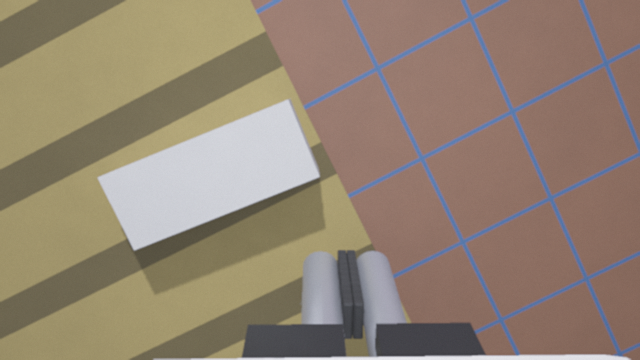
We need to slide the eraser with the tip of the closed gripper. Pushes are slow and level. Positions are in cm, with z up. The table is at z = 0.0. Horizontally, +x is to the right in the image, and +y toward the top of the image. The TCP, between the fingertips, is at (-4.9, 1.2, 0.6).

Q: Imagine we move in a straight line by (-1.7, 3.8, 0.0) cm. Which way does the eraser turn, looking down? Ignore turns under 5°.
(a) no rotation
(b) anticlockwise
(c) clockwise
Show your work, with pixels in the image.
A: The push goes from (345, 264) to (286, 137).
In the image, it goes mostly up.
The center of mass is at (213, 173).
The push's line passes right of the center of mass.
Pushing up, right of the center of mass, turns it counterclockwise.
Answer: b
